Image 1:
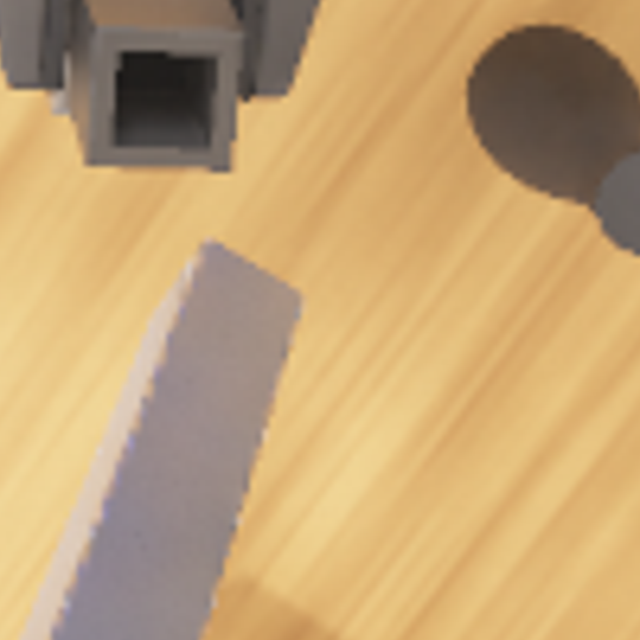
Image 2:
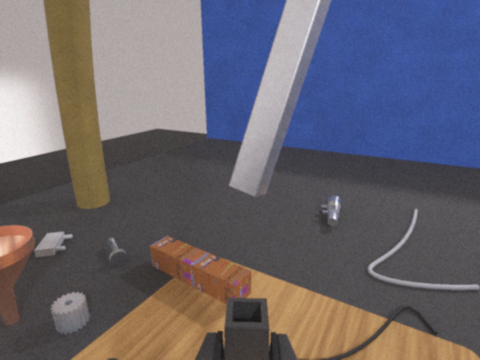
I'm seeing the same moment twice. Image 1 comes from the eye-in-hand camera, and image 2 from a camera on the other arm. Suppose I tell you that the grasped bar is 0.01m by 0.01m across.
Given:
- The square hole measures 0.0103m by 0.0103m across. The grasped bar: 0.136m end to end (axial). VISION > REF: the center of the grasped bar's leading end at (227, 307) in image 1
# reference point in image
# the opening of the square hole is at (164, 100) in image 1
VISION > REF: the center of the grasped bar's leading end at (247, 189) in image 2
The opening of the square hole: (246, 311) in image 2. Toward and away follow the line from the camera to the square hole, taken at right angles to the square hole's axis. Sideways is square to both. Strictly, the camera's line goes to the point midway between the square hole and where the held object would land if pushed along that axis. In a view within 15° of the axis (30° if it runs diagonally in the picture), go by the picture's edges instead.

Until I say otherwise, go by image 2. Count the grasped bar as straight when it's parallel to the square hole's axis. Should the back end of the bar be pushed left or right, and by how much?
Left, 17°
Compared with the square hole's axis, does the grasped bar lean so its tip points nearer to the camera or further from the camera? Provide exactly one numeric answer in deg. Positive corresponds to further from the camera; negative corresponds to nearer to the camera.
-6
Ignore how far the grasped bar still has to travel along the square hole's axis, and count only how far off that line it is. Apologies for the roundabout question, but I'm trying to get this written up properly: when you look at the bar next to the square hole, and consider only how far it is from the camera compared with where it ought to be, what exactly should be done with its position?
Move it closer to the camera
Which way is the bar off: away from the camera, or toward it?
away
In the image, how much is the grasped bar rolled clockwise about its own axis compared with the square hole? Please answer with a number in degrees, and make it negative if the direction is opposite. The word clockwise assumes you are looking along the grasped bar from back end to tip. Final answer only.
26
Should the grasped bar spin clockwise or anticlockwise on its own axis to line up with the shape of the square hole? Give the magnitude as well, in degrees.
anticlockwise, 26°
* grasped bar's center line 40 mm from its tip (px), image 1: (138, 558)
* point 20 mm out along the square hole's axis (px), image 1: (191, 166)
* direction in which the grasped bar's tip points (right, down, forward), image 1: [0.32, -0.37, 0.87]
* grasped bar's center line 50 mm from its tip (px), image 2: (298, 33)
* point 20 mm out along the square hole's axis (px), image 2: (247, 263)
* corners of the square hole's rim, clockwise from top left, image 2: (233, 301), (260, 301), (261, 322), (231, 321)
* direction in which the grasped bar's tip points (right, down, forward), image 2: [-0.30, 0.94, 0.19]
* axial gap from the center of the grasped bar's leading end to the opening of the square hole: 45.4 mm
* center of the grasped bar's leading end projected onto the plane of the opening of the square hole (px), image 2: (247, 303)
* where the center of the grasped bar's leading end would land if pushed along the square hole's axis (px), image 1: (161, 136)
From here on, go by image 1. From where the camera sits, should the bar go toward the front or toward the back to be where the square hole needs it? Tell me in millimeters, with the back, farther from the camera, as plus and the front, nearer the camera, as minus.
-3.5 mm
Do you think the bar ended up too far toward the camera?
No
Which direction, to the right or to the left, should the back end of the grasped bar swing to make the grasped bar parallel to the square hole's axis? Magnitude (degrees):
right, 18°
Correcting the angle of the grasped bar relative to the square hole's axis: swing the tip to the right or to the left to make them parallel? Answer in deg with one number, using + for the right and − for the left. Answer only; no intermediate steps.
-18
